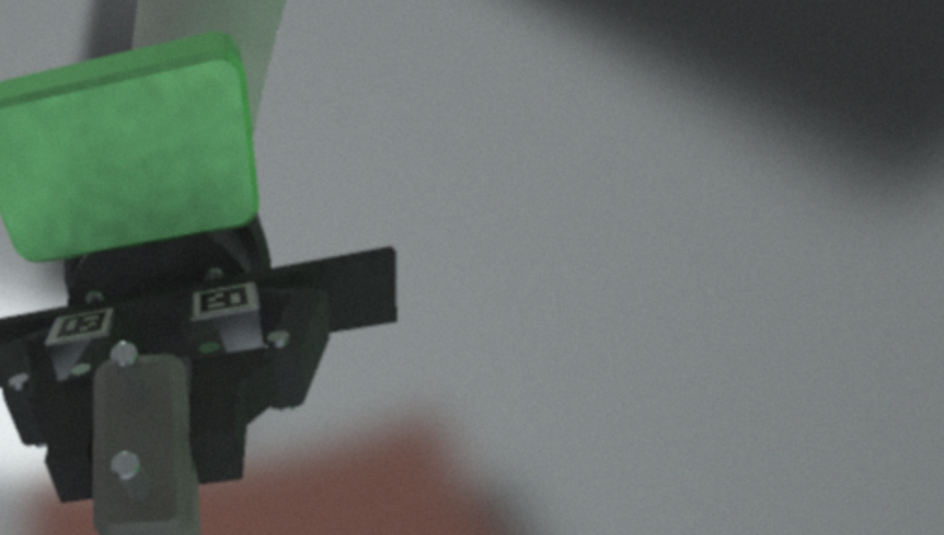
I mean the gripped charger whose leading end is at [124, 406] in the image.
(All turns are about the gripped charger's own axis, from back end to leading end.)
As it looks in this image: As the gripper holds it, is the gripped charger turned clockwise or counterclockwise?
Clockwise
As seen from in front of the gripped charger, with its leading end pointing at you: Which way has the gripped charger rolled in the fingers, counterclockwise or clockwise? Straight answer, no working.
Clockwise
